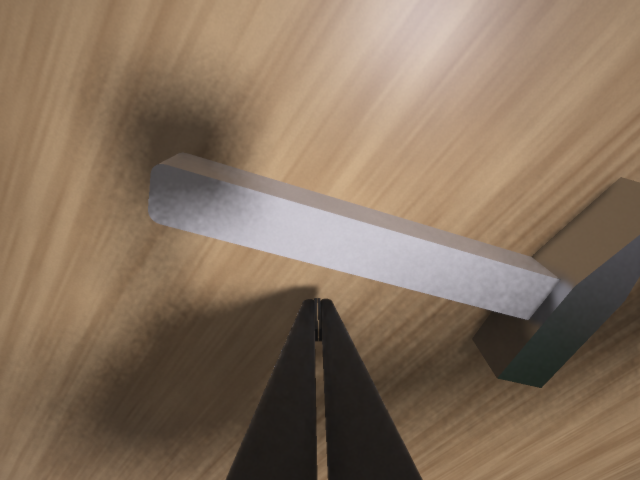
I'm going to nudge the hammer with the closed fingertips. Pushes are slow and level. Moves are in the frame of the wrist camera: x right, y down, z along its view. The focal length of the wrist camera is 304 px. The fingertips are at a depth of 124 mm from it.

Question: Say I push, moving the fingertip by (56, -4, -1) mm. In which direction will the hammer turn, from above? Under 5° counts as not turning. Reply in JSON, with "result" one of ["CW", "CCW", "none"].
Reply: {"result": "CW"}
